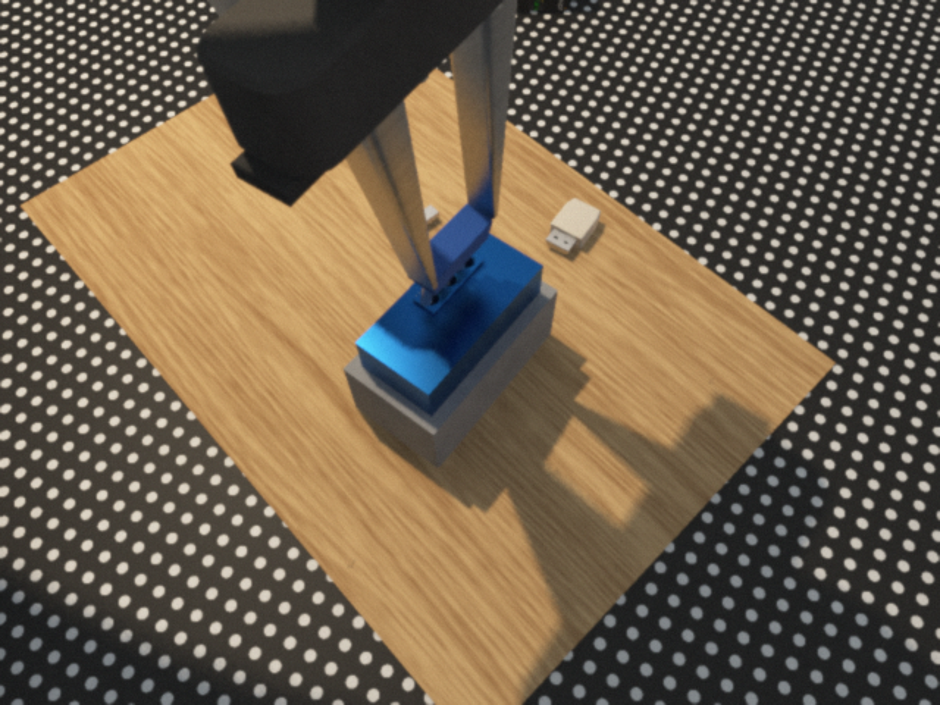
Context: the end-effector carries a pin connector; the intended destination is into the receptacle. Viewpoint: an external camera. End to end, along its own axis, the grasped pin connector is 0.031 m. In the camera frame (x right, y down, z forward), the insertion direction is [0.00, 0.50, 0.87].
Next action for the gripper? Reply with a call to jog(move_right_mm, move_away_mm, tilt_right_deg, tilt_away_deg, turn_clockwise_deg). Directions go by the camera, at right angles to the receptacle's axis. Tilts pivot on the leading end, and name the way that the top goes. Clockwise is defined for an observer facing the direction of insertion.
jog(2.8, 4.4, -10, 1, 3)
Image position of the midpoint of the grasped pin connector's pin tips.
(442, 283)
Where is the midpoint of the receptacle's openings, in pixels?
(449, 278)
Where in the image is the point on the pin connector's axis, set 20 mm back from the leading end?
(449, 255)
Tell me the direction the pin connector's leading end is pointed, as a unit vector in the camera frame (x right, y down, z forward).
[-0.17, 0.49, 0.86]
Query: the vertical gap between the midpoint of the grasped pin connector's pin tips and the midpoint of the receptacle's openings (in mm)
3.4 mm
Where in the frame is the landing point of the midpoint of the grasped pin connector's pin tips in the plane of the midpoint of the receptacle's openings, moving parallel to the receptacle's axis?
(443, 287)
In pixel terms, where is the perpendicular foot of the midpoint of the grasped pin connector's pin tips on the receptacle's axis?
(448, 274)
